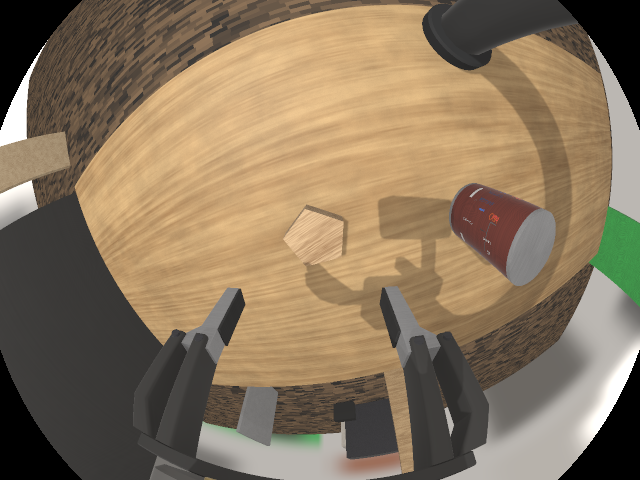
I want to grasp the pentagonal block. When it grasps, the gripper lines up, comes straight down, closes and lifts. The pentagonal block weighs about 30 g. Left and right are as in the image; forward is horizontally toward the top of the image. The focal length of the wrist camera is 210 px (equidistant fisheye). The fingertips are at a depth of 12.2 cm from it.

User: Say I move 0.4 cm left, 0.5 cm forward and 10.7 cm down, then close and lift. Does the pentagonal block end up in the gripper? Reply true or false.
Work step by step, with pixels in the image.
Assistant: Open fingertips: (272, 228) and (353, 226)
Their height above the table: 1.0 cm
Way in: clear.
The fingers overlap it by 0.7 cm from their tips.
Width at the pads: 5.6 cm
Once gripped, the pads press on it about 20° from head-on.
Weight: about 30 g
Center of mass: (316, 236), 1.1 cm horizontally from the middle of where it's gripped
The pads can hold that.
Answer: true

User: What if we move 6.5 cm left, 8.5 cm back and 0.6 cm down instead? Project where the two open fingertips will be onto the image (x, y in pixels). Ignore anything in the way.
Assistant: (204, 352) and (288, 363)

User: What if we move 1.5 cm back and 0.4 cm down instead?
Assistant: (249, 310) and (375, 310)

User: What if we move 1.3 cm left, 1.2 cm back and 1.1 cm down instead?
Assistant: (234, 299) and (355, 300)

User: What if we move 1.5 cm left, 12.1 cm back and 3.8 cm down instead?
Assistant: (264, 355) and (340, 357)

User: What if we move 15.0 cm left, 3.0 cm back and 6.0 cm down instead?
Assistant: (153, 271) and (208, 274)

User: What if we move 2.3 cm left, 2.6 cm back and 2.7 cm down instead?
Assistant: (234, 298) and (338, 300)

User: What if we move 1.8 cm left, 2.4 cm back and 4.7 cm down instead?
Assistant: (246, 282) and (343, 283)

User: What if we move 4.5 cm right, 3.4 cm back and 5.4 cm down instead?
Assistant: (317, 290) and (407, 285)
